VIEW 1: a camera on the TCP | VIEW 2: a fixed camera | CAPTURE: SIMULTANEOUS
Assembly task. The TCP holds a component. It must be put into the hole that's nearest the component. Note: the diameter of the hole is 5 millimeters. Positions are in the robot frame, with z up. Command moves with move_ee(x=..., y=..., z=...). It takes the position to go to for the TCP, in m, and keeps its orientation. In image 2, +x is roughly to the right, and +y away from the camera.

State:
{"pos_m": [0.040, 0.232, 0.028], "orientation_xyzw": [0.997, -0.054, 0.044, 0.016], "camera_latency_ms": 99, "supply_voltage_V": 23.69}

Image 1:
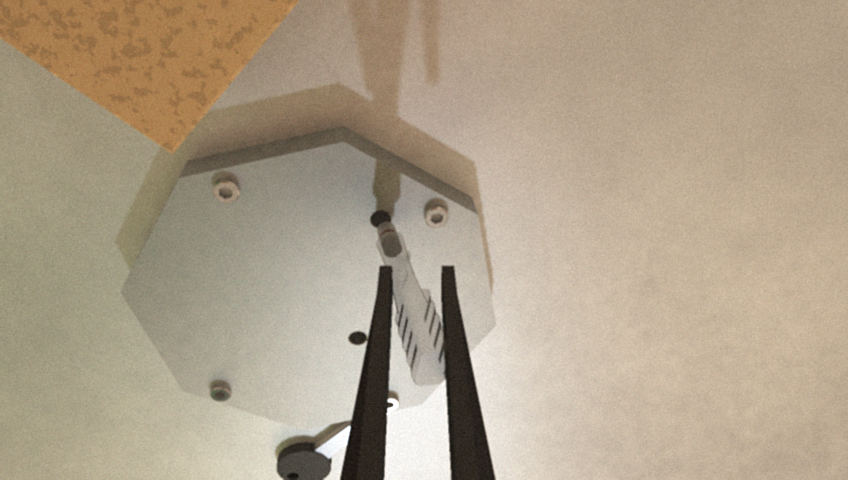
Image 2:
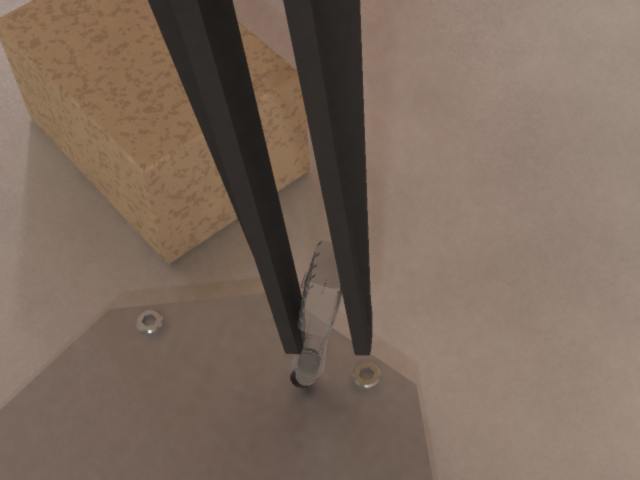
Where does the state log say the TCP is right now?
[0.040, 0.232, 0.028]

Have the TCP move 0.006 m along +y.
move_ee(x=0.040, y=0.238, z=0.028)

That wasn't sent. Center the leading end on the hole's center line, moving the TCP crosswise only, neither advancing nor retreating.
move_ee(x=0.039, y=0.233, z=0.028)
